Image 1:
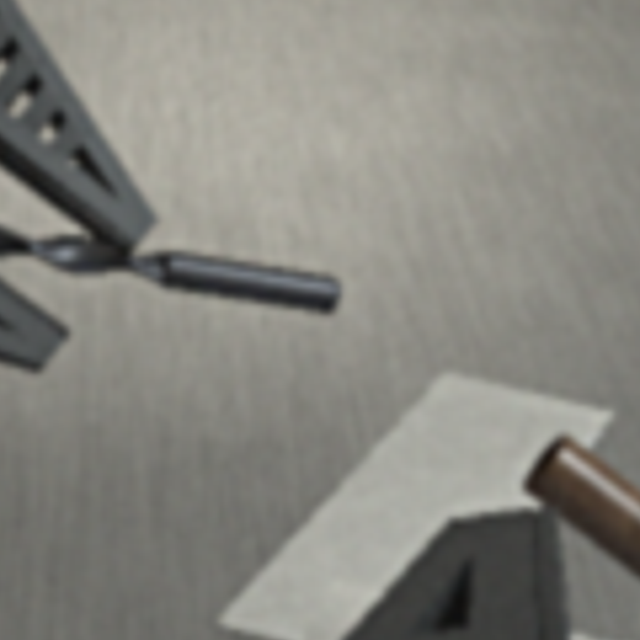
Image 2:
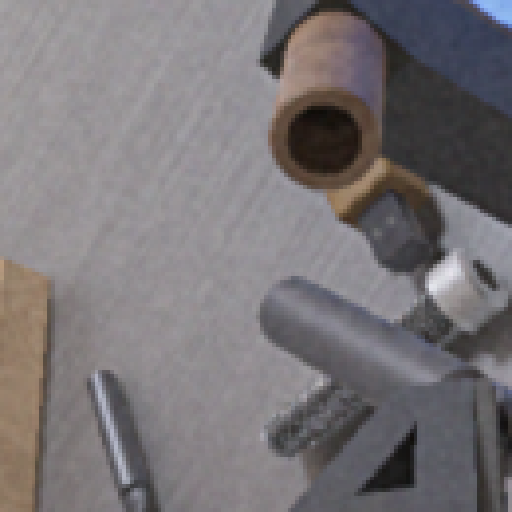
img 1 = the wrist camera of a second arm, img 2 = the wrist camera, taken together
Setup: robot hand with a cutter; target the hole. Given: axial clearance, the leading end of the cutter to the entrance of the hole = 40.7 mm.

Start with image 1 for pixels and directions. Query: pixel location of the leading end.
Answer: (335, 296)
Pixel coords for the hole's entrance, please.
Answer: (543, 461)
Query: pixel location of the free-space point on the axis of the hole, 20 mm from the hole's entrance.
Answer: (440, 383)
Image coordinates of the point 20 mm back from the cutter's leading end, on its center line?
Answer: (206, 275)
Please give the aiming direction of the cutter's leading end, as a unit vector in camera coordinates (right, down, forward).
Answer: [0.89, 0.17, 0.42]
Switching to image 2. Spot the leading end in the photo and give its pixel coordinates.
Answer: (289, 310)
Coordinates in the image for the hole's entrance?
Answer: (324, 140)
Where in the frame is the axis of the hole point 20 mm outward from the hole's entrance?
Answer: (314, 214)
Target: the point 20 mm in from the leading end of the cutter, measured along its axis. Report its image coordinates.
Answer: (415, 382)
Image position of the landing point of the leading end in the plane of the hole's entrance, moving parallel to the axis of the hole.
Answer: (315, 140)
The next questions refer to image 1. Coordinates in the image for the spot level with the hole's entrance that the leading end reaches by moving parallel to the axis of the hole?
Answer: (546, 456)
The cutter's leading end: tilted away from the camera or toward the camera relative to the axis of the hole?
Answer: Away
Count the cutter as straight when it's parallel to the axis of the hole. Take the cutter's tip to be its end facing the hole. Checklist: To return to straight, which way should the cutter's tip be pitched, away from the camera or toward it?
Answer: The tip should be pitched 15° toward the camera.
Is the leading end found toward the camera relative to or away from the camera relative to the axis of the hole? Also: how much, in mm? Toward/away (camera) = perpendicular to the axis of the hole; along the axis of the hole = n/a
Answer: 0 mm
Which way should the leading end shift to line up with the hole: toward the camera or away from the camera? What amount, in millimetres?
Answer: 0 mm
